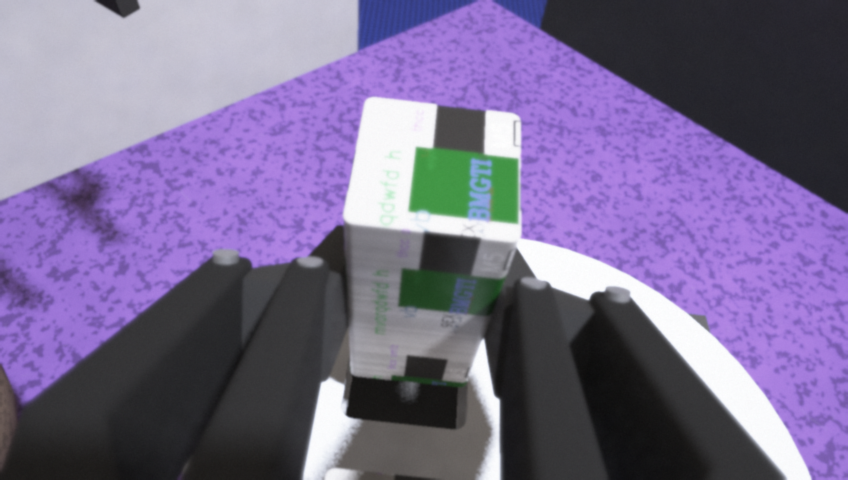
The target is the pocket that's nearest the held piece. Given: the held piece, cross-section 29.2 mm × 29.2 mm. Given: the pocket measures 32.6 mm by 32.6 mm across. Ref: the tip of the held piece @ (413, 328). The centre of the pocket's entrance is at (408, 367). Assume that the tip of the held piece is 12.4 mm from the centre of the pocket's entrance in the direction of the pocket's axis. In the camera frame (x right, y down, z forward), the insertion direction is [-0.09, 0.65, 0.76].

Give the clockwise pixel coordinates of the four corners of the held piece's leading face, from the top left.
(365, 274), (471, 286), (466, 388), (349, 375)
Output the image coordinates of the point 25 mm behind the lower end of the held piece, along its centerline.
(420, 280)
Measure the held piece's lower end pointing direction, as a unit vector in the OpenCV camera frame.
[-0.08, 0.55, 0.83]
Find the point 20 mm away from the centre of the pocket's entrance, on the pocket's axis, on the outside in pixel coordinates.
(414, 326)
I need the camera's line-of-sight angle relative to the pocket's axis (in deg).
29 deg
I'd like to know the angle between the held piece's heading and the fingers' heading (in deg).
49 deg
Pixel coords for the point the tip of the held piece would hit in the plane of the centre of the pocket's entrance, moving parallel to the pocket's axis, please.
(410, 353)
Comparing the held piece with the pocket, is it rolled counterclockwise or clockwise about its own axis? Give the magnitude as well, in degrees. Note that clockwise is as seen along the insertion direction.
0 deg
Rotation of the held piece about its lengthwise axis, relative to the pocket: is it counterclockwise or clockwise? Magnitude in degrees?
0 deg
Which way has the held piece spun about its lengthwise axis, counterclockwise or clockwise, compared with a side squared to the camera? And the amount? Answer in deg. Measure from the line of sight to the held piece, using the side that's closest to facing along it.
counterclockwise, 2 deg
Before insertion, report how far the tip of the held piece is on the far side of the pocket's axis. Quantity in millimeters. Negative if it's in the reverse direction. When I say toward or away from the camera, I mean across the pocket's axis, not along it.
4
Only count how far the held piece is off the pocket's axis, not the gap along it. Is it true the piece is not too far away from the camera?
No
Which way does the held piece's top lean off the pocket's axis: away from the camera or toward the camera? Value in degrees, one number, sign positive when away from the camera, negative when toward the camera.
-7
